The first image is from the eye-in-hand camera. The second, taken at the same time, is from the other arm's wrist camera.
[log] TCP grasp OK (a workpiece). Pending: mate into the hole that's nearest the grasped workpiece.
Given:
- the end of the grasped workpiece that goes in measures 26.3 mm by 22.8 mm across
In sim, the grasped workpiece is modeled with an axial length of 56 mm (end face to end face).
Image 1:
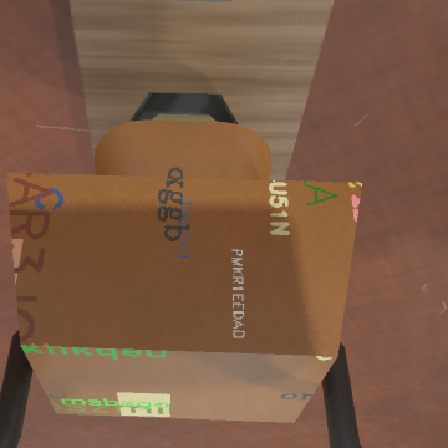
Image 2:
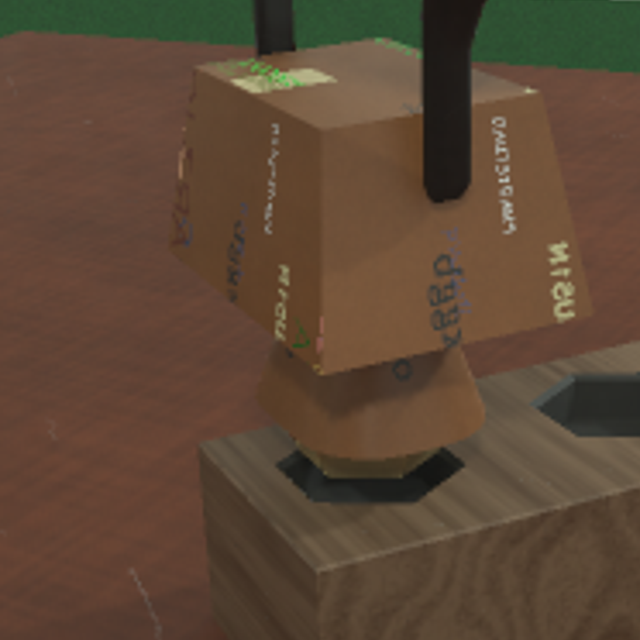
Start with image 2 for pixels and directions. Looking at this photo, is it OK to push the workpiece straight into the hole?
Yes. It's lined up and straight, so guide it straight in.

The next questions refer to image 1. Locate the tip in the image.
(183, 146)

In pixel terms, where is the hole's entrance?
(183, 139)

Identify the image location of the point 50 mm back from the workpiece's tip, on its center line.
(177, 355)

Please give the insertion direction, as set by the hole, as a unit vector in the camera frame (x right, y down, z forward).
[0.04, -0.84, 0.54]

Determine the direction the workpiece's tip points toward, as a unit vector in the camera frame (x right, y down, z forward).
[0.04, -0.84, 0.54]

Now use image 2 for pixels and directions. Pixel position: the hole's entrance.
(369, 464)

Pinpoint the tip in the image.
(369, 451)

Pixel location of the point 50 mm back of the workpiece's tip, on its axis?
(357, 122)

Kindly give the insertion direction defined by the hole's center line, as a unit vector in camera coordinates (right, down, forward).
[0.07, 0.89, 0.44]

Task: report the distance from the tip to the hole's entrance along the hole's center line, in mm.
2.3 mm

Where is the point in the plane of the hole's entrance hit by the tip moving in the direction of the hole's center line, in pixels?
(369, 464)

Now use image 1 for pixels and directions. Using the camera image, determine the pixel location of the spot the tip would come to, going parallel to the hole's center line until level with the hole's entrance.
(183, 139)
